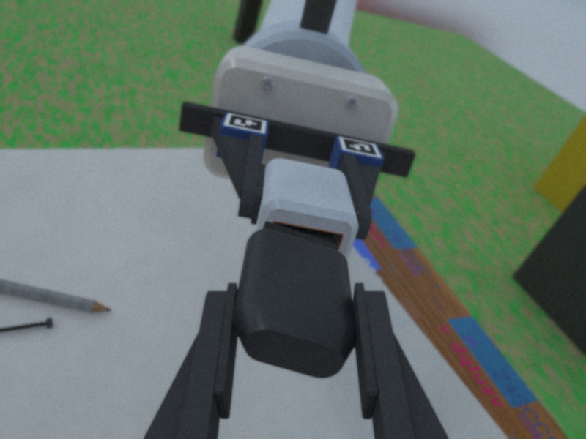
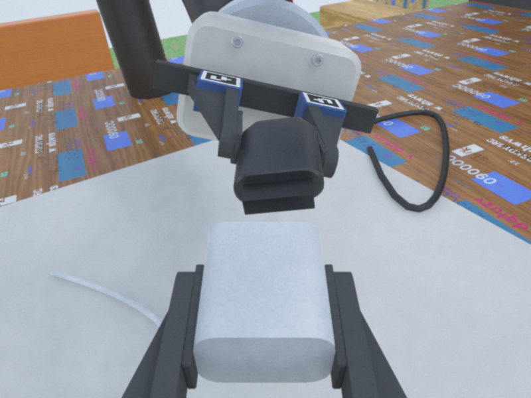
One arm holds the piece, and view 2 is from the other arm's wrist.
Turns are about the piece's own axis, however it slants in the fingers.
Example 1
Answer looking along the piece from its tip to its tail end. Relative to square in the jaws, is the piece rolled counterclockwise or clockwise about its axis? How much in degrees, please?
counterclockwise, 21 degrees
